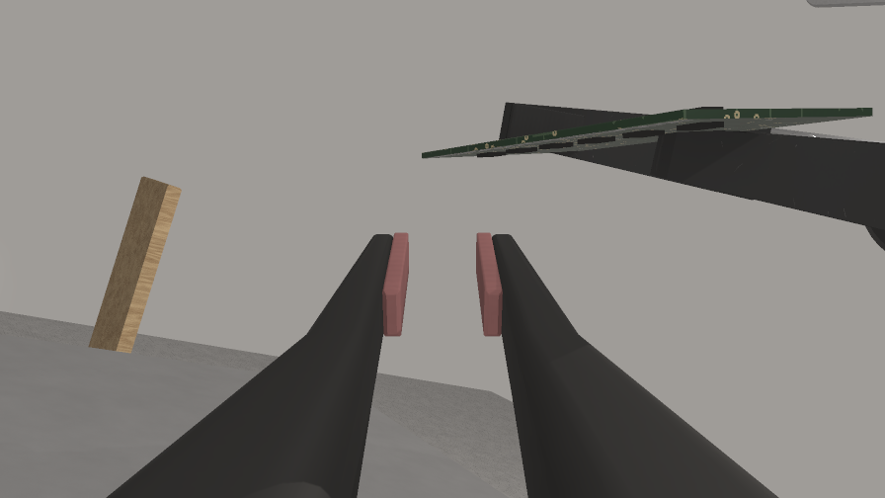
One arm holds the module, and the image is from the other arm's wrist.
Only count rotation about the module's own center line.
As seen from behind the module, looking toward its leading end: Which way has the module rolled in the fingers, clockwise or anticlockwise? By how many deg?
Clockwise, 12 deg
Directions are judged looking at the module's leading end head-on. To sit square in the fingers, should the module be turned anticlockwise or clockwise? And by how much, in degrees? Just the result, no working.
Clockwise, 12 deg
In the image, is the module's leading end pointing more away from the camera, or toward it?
Toward
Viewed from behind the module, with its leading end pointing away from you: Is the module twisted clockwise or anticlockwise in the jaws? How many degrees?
Clockwise, 12 deg
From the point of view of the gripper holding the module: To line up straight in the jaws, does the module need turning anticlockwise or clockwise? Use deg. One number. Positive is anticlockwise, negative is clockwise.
+12
